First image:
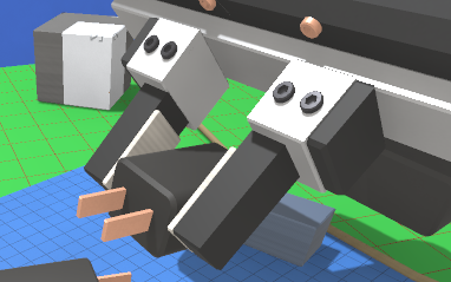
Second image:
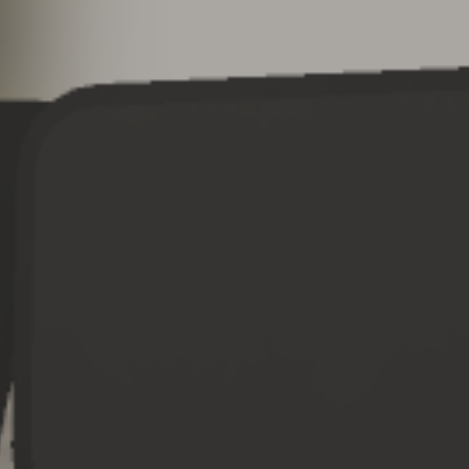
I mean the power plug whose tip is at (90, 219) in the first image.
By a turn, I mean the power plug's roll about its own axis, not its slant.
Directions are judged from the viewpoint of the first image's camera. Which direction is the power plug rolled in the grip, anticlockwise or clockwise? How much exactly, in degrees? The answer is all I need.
4 degrees clockwise
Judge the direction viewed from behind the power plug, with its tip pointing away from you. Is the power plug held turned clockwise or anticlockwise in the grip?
anticlockwise
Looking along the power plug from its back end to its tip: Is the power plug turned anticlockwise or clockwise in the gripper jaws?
anticlockwise
